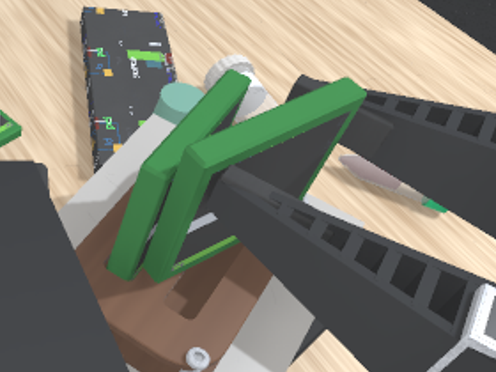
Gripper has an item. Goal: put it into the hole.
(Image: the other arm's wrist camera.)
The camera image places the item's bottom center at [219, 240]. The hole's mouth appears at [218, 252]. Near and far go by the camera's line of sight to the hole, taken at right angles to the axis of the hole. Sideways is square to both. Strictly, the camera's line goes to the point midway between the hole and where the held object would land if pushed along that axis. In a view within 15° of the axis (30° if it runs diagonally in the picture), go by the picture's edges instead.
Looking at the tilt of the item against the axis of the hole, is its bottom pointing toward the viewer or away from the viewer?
Away

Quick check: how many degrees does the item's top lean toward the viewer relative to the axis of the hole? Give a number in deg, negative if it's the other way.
5

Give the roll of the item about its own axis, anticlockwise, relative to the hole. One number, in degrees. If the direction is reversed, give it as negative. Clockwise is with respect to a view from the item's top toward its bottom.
-24

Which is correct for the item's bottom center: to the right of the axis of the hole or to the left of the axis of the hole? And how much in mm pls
Left, 1.6 mm

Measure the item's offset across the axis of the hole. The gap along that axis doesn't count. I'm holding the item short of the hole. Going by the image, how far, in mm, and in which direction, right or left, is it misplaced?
1.6 mm, left

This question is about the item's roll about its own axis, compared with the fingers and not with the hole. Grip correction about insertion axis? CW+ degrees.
-24°

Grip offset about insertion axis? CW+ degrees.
+24°

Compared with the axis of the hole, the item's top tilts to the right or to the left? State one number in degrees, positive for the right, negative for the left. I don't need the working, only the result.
-1
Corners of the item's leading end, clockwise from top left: [144, 267], [276, 202], [289, 215], [156, 282]
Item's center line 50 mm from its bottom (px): [273, 132]
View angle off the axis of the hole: 43°
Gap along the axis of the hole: 3.2 mm
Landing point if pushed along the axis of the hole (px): [216, 246]
